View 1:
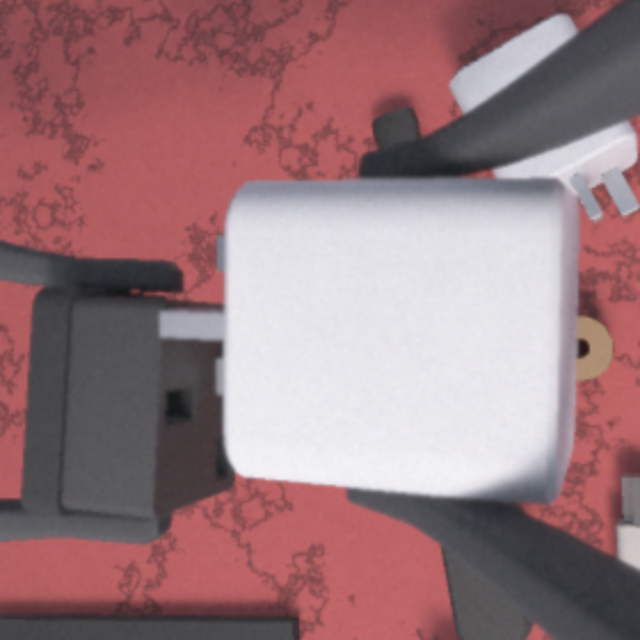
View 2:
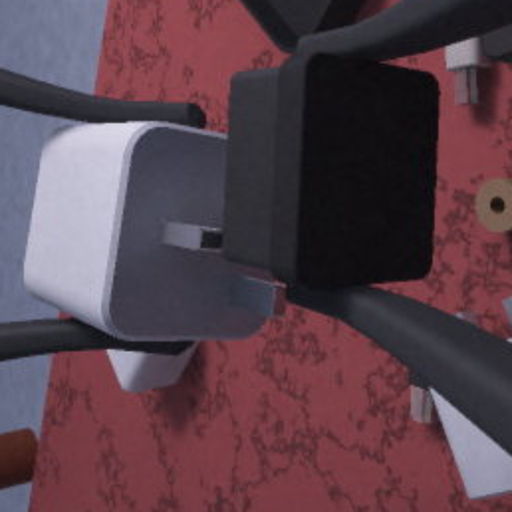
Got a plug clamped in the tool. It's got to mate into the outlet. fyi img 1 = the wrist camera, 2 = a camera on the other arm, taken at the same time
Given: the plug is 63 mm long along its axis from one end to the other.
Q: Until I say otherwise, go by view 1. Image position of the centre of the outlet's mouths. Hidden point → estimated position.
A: (202, 402)
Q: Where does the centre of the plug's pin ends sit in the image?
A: (193, 318)
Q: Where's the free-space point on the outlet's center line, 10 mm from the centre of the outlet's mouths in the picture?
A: (253, 405)
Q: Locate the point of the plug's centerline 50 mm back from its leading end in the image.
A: (485, 329)
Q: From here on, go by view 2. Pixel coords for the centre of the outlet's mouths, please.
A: (288, 168)
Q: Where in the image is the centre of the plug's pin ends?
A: (249, 244)
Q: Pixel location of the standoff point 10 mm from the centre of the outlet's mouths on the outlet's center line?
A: (259, 167)
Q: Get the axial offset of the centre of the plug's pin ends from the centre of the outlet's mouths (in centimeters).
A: 0.15 cm
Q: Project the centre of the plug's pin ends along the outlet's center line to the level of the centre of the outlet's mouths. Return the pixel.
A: (254, 244)
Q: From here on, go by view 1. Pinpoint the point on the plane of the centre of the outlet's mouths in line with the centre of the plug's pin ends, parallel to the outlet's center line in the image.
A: (185, 318)
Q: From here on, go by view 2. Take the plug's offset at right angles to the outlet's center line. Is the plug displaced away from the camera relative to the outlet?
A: No
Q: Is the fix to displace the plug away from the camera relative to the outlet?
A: Yes
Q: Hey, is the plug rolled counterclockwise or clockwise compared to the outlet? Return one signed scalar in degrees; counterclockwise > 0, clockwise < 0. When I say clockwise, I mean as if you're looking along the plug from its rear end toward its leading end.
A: 6
